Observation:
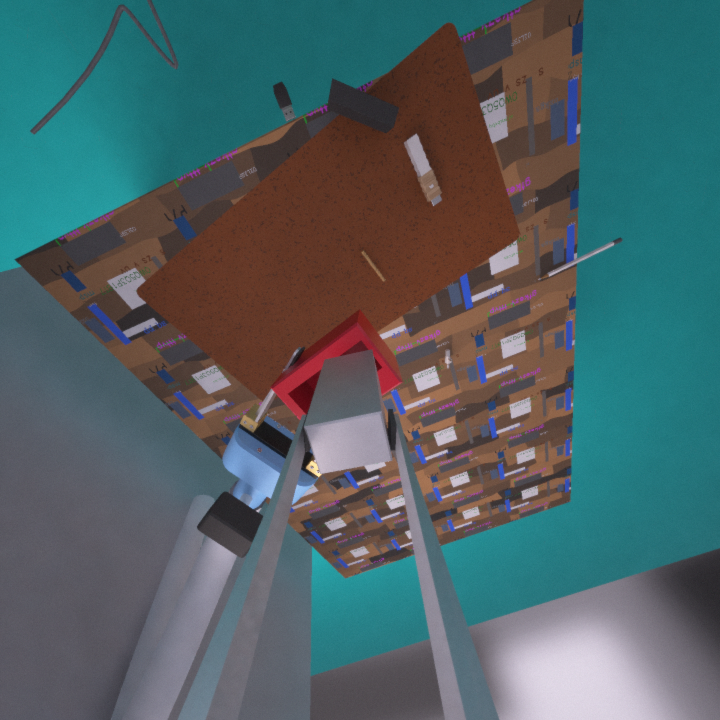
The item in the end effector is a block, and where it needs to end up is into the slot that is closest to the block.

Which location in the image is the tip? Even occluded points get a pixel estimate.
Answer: (352, 370)
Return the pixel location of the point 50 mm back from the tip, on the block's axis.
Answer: (351, 406)
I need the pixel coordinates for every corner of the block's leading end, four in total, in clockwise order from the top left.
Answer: (326, 359), (371, 350), (378, 381), (334, 390)
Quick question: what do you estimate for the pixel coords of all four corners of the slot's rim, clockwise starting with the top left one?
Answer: (324, 366), (361, 340), (382, 367), (346, 392)
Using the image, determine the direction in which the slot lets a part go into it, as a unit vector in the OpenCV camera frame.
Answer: [0.03, -0.31, 0.95]
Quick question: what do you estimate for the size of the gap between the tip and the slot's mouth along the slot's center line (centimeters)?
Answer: 1.42 cm
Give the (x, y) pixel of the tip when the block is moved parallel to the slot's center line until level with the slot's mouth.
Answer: (353, 364)
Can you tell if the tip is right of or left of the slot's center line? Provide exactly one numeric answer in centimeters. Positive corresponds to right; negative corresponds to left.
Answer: -0.04
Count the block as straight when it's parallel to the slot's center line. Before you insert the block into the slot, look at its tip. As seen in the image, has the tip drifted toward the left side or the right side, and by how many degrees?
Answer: The left side, 2.3 degrees
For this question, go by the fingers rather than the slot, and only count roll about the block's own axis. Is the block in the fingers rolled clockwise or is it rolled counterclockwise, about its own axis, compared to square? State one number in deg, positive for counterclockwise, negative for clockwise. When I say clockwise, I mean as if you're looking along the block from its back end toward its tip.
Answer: 12.1
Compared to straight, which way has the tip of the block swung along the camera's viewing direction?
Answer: Toward the camera
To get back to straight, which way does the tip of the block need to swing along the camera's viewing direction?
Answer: Away from the camera
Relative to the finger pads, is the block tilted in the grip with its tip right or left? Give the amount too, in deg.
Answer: 0.0°
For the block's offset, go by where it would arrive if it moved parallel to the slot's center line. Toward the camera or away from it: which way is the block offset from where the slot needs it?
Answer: Toward
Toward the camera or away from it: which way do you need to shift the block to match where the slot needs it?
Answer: Away
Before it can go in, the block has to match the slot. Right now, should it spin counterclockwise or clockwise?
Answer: counterclockwise
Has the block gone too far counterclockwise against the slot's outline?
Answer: No
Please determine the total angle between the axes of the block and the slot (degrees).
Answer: 3.3°
